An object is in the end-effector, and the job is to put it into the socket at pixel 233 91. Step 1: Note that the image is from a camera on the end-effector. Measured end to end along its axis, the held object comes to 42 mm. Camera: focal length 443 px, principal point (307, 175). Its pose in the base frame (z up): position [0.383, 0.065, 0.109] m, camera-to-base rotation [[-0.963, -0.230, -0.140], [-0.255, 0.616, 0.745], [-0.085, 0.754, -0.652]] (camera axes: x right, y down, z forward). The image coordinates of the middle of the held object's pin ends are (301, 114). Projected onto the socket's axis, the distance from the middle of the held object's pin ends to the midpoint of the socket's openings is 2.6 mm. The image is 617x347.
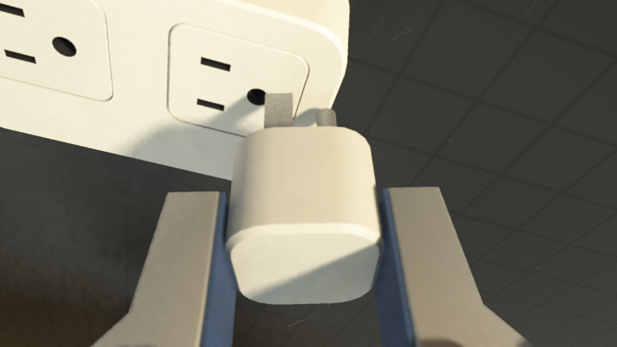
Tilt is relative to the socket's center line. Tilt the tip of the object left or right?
Right

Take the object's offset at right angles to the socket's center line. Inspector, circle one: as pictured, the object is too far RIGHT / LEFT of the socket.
Right

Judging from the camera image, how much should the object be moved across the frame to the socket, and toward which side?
17.2 mm toward the left

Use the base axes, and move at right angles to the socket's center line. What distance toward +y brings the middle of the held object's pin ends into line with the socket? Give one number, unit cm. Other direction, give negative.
+0.04

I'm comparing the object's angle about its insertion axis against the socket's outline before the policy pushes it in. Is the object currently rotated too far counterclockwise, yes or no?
Yes.
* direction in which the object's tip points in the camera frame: [-0.02, -0.78, 0.63]
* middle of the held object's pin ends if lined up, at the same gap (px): (231, 97)
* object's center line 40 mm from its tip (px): (305, 262)

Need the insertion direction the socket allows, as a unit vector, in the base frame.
[0.00, 0.00, -1.00]

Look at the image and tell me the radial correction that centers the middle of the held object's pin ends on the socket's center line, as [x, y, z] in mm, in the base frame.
[17.2, 0.4, 0.0]
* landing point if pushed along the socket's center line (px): (302, 107)
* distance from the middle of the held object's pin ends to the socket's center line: 1.72 cm
